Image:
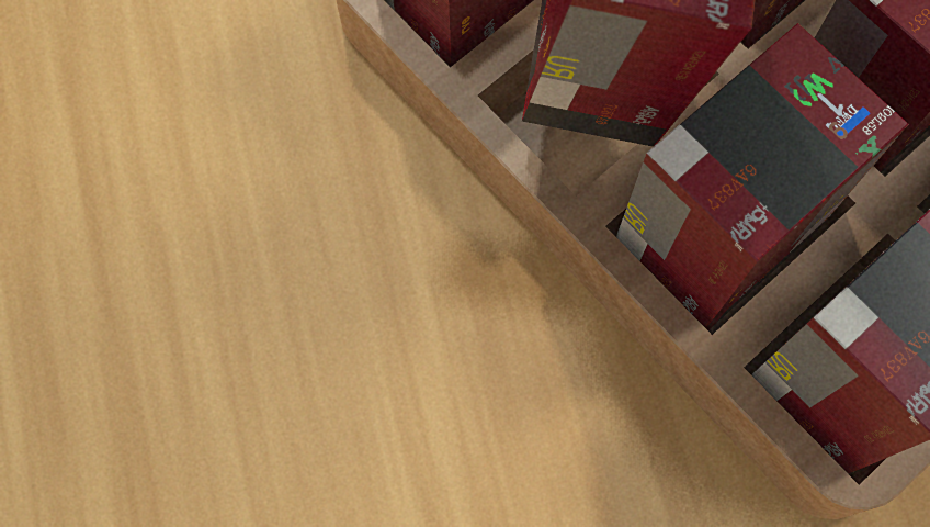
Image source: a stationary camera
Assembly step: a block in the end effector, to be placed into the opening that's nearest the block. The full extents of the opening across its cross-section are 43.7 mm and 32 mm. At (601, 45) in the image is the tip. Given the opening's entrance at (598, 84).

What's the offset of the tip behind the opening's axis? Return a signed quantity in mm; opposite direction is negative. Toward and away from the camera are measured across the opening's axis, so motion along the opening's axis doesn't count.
0
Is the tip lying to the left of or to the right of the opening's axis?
left
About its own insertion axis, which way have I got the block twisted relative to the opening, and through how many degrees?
Counterclockwise, through 39 degrees.
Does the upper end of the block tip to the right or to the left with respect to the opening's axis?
right
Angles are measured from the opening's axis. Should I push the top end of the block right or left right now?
Left
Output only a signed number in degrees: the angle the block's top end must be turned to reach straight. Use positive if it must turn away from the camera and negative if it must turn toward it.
4
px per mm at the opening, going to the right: 4.5
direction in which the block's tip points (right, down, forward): [-0.09, 0.20, 0.97]
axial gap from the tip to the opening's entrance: 19 mm
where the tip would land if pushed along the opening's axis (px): (593, 85)
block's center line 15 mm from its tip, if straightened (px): (609, 8)
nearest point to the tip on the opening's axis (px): (607, 44)
